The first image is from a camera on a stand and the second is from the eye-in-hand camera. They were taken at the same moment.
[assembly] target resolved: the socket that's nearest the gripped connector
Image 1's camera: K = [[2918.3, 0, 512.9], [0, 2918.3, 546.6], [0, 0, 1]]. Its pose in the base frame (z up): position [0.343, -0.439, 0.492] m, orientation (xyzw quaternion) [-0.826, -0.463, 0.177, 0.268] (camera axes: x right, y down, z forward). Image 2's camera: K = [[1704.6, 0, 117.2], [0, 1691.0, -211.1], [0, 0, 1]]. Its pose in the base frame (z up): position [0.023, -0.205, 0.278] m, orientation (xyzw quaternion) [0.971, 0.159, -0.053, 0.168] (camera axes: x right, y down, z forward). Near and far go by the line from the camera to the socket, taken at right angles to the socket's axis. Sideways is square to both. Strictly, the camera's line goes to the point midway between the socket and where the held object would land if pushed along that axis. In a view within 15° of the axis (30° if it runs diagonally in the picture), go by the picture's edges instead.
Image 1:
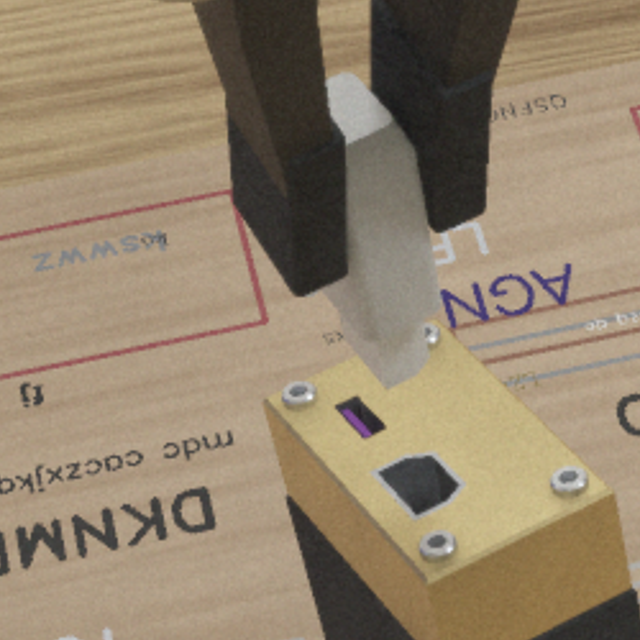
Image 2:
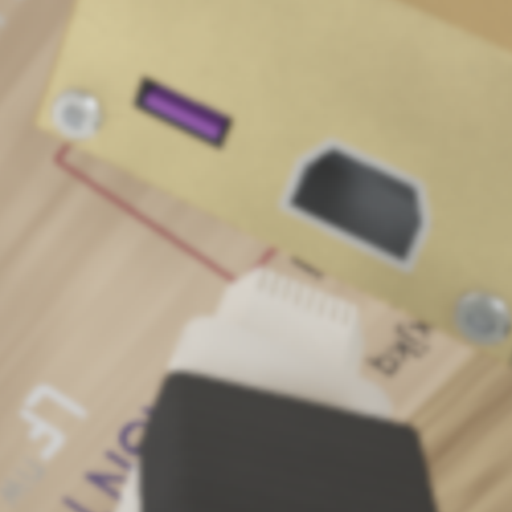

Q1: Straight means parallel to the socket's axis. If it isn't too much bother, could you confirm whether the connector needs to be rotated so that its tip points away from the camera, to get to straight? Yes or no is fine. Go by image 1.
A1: No
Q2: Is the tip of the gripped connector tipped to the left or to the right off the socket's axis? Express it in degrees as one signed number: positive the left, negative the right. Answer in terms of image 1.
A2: 2
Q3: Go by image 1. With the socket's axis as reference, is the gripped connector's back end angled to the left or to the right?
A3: right
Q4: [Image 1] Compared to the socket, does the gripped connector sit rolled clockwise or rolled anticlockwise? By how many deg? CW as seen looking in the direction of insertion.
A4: 0°
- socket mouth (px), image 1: (421, 482)
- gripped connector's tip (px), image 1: (390, 353)
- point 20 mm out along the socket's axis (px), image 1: (399, 391)
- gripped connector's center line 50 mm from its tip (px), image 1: (344, 123)
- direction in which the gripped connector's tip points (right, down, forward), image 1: [0.11, 0.65, 0.75]
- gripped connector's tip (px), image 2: (292, 321)
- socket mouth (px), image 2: (360, 200)
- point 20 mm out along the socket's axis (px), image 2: (314, 282)
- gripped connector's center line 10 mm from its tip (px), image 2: (277, 381)
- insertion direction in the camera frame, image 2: [0.37, -0.22, 0.90]
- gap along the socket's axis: 28.1 mm
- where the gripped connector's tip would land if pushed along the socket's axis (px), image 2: (360, 200)
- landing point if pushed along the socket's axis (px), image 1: (421, 482)
